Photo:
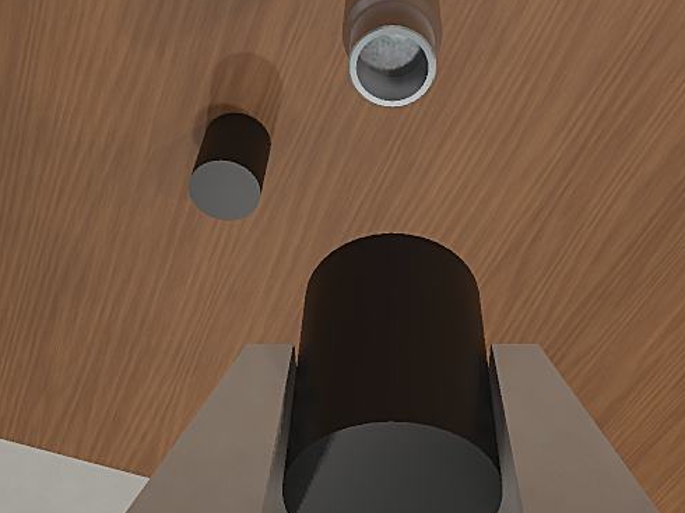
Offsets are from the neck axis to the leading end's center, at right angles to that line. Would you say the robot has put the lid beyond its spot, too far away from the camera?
Yes
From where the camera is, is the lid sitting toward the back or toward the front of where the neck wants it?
back
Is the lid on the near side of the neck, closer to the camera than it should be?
No
